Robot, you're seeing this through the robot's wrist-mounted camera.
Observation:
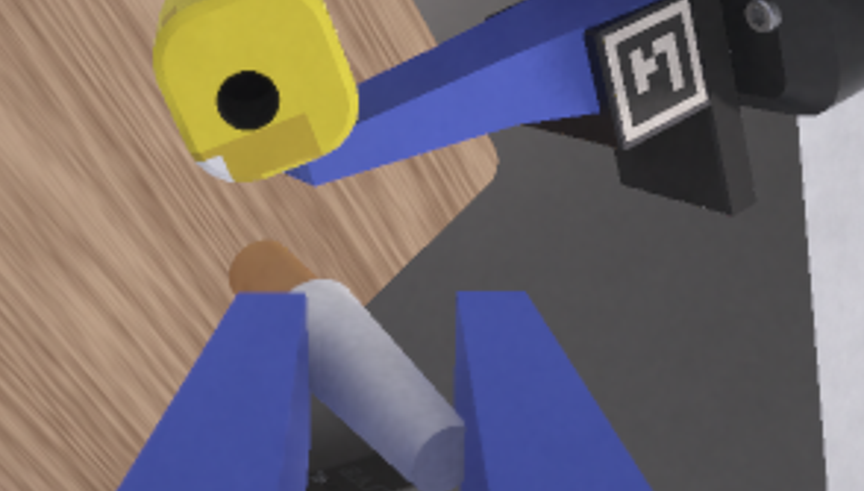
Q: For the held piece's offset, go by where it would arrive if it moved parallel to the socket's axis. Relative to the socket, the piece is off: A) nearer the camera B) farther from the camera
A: B

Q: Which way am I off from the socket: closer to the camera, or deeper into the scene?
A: Deeper into the scene.

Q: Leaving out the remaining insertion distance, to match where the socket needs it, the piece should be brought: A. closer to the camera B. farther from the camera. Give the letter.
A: A

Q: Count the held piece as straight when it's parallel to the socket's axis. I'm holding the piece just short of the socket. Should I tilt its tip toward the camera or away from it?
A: Away from the camera.

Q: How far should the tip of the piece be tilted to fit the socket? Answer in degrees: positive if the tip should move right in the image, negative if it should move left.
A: +22°
